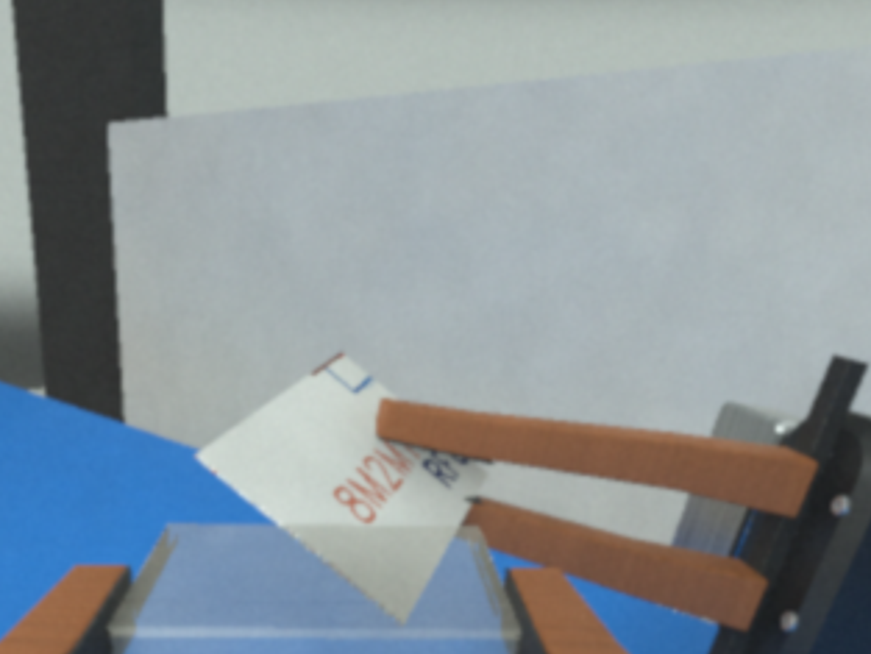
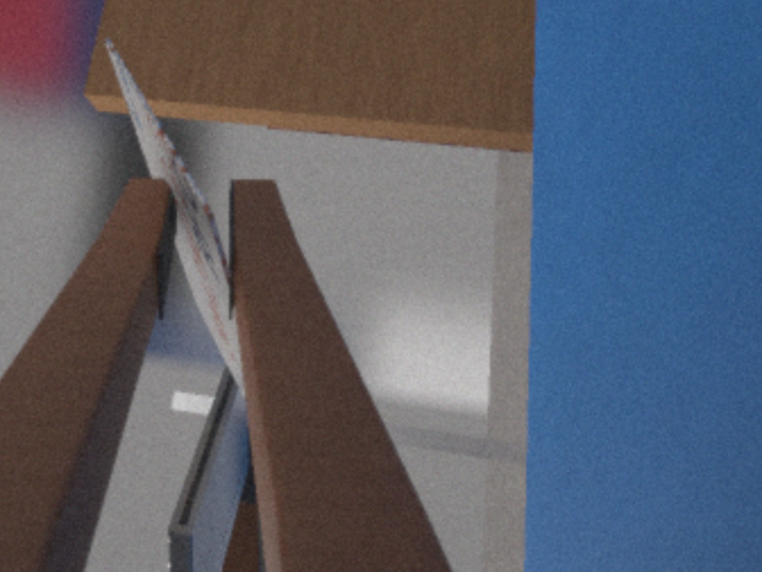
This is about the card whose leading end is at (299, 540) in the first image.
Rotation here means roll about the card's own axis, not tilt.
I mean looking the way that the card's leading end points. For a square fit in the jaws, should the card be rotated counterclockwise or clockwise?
clockwise

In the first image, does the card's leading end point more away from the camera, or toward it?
toward

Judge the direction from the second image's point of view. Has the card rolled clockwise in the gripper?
no

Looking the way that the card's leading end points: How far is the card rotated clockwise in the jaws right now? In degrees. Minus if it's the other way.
-24
